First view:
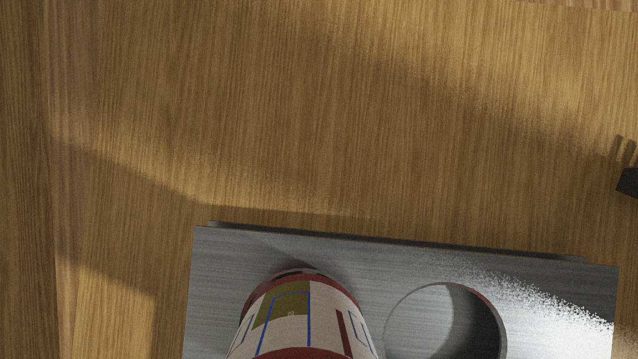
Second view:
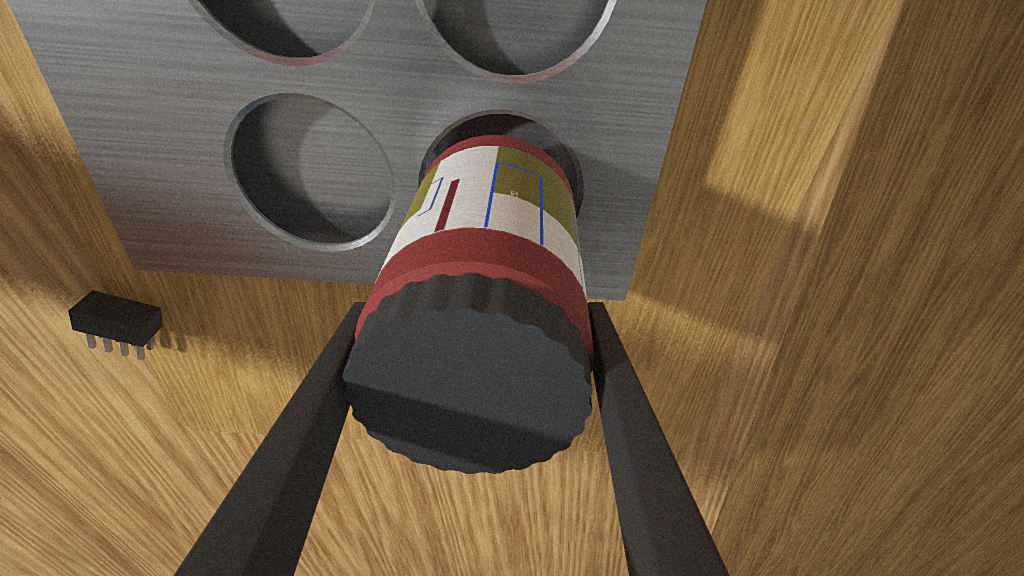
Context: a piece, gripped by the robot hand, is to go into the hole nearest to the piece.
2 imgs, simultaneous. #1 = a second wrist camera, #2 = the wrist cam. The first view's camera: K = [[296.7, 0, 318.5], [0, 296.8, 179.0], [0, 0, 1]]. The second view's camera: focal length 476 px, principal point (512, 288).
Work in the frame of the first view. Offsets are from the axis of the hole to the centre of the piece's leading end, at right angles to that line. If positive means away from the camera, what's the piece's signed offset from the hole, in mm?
-3 mm
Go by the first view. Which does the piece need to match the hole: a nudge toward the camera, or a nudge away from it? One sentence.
It needs a nudge away from the camera.
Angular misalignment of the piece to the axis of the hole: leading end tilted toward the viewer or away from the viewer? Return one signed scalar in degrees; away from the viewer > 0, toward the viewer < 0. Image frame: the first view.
1
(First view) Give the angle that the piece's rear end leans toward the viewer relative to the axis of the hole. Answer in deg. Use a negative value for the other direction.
1
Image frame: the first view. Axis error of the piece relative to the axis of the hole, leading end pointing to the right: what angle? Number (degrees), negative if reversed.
-2
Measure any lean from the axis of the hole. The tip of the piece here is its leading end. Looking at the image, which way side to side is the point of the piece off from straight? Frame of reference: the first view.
Left
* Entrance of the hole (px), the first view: (301, 331)
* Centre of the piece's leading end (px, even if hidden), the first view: (304, 332)
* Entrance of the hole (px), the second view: (501, 194)
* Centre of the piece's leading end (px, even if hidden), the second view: (496, 209)
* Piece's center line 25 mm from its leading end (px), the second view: (491, 242)
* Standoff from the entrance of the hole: 7 mm
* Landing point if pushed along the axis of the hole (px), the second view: (497, 200)
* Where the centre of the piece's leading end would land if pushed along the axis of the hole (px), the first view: (304, 325)
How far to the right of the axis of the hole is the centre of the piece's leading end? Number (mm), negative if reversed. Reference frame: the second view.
-1
